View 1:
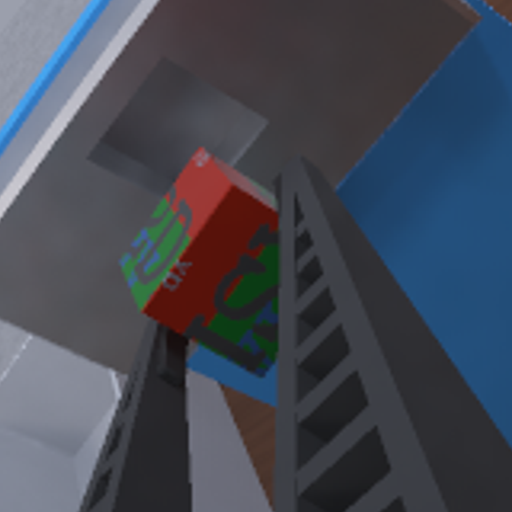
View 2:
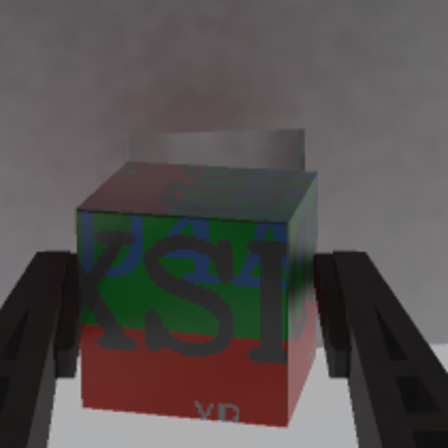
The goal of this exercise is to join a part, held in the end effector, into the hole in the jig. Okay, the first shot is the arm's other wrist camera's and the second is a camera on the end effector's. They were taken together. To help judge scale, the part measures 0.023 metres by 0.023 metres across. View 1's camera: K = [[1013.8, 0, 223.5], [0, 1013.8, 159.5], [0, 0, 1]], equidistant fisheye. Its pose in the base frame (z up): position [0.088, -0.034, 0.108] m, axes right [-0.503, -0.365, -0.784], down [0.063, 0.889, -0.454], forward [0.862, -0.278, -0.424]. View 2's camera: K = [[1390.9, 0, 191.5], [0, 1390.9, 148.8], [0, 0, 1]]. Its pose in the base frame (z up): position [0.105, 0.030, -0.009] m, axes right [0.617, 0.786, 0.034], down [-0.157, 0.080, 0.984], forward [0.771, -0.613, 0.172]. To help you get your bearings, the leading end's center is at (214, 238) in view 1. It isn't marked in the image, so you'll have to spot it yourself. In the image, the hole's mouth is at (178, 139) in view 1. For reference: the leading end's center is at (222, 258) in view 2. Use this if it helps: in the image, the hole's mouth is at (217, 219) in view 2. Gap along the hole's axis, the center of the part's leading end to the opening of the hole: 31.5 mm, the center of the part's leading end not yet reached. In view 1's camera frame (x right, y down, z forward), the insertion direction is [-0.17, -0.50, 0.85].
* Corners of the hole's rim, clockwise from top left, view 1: (162, 55), (269, 121), (192, 216), (85, 158)
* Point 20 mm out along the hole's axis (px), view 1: (193, 195)
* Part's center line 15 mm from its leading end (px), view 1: (238, 272)
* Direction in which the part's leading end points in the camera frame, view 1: [-0.25, -0.27, 0.93]
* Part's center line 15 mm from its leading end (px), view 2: (192, 302)
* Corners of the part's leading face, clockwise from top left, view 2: (127, 160), (318, 171), (316, 355), (131, 339)
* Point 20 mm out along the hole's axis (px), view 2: (220, 253)
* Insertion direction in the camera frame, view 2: [0.00, -0.17, 0.99]
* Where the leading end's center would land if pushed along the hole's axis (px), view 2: (217, 203)
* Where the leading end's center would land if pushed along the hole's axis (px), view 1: (188, 145)

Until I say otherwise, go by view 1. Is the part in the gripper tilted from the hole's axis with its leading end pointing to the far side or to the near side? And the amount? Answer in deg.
12° to the far side

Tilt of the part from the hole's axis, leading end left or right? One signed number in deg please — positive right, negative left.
-8

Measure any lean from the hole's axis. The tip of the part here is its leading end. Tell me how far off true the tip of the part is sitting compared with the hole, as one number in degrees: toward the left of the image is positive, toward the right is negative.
8°

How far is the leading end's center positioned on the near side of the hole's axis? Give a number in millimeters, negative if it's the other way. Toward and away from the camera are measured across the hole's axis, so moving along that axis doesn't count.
-2

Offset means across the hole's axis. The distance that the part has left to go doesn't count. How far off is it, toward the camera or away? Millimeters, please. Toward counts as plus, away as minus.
-2 mm

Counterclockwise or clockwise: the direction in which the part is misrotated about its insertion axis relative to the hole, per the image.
clockwise

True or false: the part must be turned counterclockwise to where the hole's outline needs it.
True

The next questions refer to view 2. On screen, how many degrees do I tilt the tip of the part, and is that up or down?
5°, down
